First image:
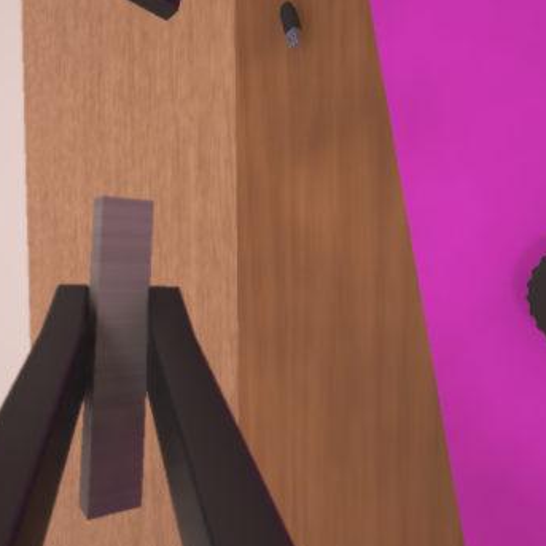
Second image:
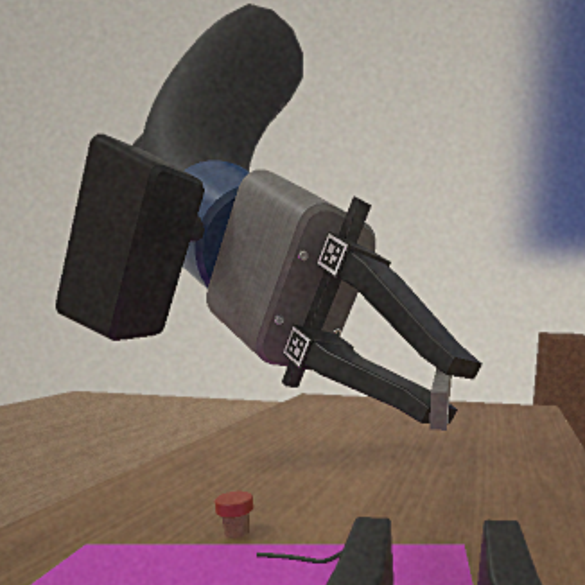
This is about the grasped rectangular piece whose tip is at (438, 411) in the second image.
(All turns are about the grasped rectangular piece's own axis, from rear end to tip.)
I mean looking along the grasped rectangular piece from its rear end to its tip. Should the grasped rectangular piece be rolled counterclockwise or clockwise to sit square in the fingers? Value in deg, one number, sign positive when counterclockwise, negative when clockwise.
25

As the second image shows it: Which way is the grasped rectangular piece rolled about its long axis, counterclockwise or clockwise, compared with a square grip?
counterclockwise

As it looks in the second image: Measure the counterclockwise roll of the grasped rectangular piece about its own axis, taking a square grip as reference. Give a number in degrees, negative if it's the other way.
25

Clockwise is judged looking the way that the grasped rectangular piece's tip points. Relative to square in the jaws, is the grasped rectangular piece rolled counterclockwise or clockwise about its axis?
clockwise
